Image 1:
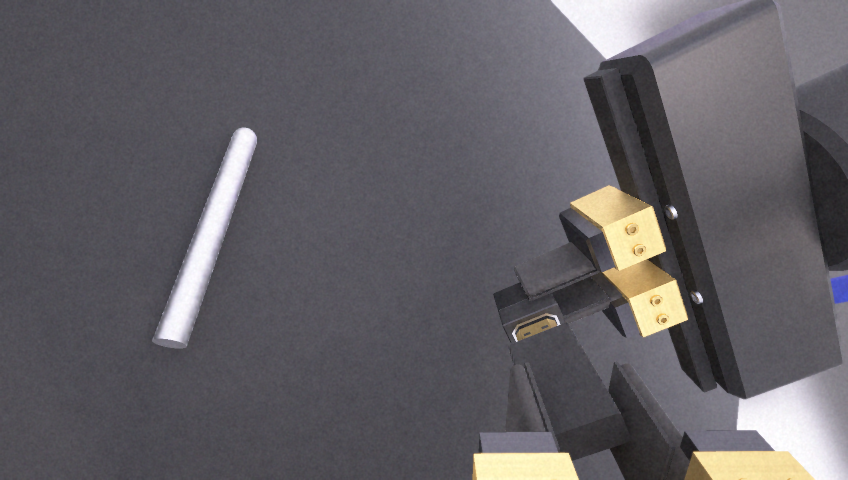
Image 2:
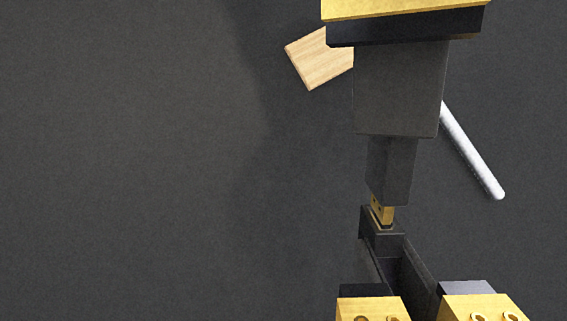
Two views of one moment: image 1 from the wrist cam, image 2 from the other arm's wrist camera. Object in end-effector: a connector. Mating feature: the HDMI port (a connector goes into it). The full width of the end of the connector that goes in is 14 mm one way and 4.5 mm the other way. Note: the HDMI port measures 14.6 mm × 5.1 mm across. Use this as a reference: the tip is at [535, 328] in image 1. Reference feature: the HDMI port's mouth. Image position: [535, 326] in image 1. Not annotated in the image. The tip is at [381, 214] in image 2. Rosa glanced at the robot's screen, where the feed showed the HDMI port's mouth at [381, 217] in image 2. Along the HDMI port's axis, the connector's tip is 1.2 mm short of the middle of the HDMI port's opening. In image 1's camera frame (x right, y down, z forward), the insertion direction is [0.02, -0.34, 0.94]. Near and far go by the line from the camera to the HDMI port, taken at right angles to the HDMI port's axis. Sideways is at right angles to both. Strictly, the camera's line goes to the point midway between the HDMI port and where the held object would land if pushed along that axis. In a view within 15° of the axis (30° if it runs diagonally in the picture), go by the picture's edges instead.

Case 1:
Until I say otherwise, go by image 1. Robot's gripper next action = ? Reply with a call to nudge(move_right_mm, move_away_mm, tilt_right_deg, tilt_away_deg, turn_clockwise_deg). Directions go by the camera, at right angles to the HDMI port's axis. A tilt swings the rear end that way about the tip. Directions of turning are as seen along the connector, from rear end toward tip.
nudge(0.2, 0.0, 0, 0, 0)
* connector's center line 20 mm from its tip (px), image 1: [551, 365]
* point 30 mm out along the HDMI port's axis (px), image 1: [560, 385]
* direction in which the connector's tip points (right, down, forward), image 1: [0.02, -0.34, 0.94]
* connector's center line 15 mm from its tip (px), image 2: [386, 177]
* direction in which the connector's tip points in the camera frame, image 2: [0.02, 0.93, 0.37]
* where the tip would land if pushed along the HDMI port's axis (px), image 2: [381, 217]
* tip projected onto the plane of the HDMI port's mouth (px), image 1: [534, 326]
